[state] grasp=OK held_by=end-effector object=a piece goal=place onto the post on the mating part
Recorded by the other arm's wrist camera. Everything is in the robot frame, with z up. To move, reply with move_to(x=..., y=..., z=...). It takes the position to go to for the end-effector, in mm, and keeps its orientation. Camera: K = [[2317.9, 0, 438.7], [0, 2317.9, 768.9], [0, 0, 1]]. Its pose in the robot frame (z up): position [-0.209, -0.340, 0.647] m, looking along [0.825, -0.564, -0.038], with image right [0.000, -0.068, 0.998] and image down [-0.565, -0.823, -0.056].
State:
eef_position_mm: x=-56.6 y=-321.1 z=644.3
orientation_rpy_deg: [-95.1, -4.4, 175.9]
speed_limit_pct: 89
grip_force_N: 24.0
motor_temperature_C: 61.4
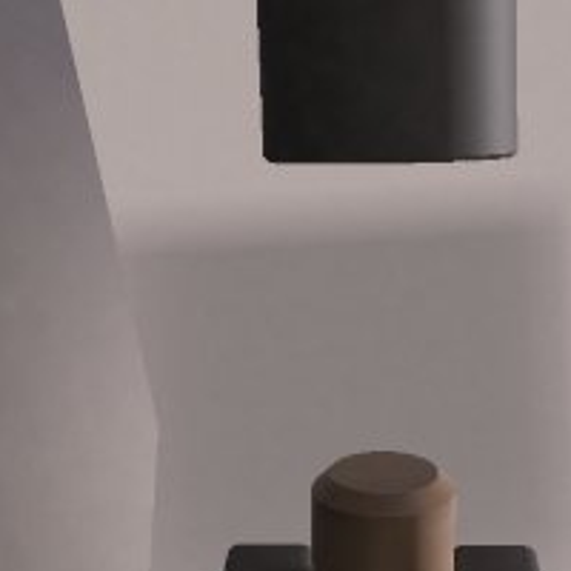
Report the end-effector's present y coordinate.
-321.1 mm
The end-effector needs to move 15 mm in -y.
move_to(x=-56.6, y=-336.1, z=644.3)
